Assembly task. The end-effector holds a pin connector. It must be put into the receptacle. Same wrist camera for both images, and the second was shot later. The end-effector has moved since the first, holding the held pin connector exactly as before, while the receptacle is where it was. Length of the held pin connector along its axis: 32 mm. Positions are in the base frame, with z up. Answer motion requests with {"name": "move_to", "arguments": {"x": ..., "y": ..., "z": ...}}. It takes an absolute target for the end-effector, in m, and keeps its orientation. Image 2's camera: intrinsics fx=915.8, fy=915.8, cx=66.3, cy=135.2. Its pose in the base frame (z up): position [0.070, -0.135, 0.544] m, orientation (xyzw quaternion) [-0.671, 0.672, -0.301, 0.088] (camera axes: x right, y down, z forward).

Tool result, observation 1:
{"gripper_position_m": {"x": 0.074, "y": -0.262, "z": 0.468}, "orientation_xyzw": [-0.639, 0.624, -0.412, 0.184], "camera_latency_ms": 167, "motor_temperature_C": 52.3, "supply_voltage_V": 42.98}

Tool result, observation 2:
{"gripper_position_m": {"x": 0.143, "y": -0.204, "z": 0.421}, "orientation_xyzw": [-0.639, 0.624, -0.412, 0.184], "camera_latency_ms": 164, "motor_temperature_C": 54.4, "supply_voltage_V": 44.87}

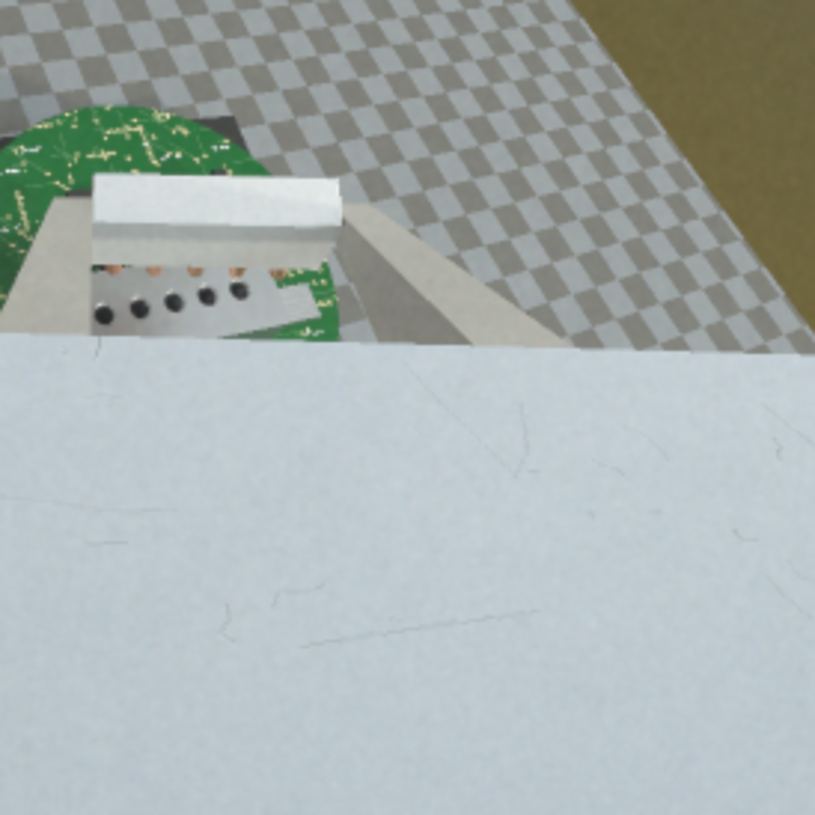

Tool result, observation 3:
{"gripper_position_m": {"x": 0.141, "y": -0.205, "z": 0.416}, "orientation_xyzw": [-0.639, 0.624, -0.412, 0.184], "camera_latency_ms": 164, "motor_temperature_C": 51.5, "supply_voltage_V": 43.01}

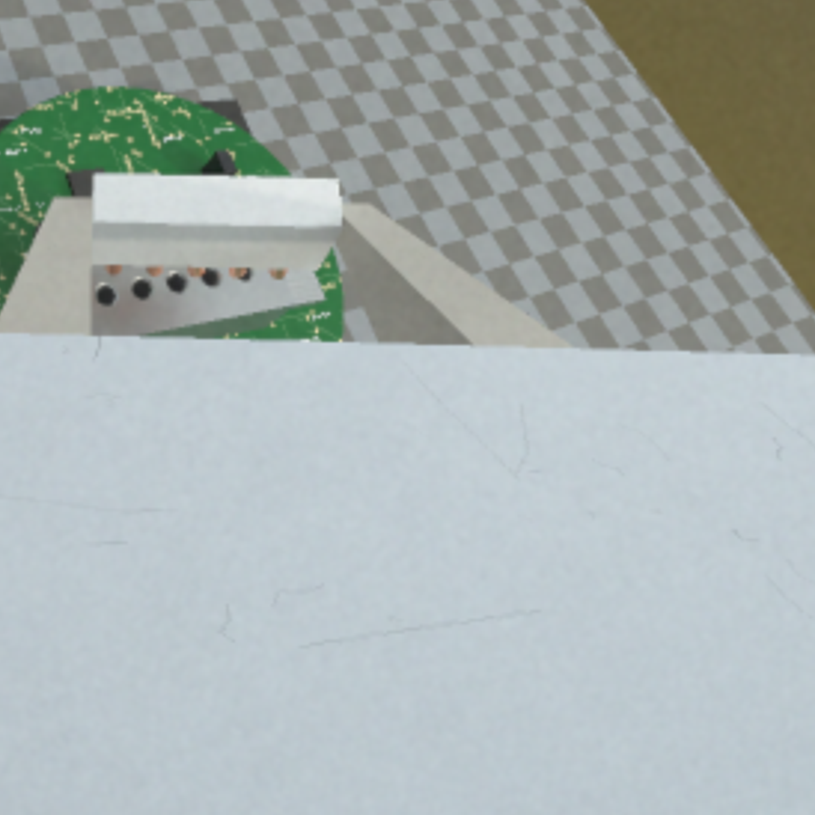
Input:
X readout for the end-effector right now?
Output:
0.141 m
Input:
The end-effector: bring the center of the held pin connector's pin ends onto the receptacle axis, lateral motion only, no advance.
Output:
{"name": "move_to", "arguments": {"x": 0.142, "y": -0.205, "z": 0.416}}
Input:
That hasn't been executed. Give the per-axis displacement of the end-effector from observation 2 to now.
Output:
{"x": -0.002, "y": -0.001, "z": -0.005}
